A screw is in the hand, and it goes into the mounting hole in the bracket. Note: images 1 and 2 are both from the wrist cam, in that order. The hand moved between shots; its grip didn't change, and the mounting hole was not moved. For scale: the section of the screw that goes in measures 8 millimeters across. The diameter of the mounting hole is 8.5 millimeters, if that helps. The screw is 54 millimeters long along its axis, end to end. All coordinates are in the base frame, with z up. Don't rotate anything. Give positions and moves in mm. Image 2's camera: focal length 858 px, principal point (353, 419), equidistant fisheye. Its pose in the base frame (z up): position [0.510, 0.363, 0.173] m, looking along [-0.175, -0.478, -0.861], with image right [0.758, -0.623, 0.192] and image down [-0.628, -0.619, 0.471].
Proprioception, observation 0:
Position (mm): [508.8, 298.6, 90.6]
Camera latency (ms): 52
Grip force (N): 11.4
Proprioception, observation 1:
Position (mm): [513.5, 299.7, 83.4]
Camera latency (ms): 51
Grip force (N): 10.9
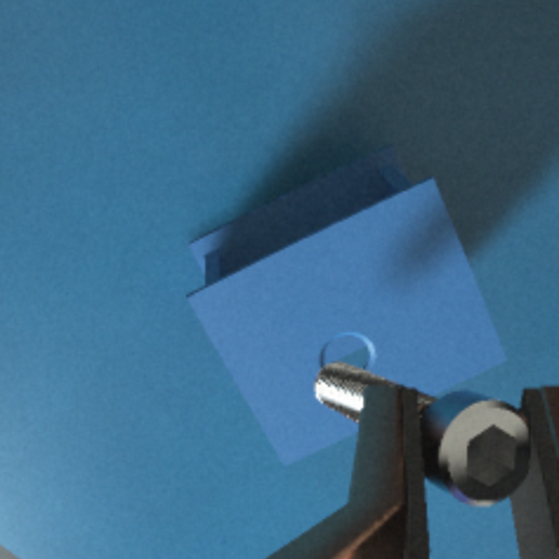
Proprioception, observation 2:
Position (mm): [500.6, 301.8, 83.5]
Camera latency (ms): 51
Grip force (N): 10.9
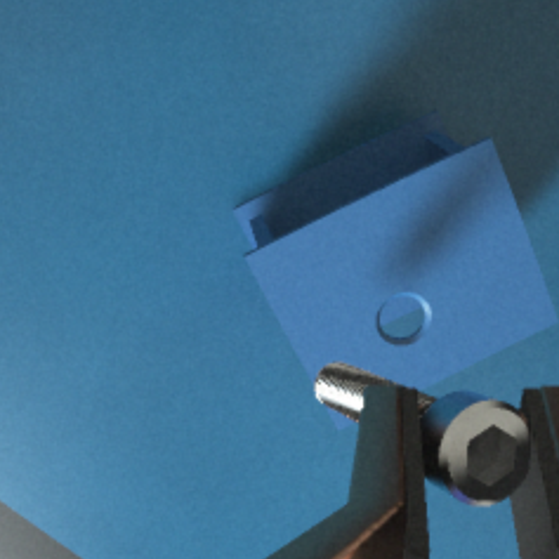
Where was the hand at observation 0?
[508.8, 298.6, 90.6]

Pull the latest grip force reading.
10.9 N
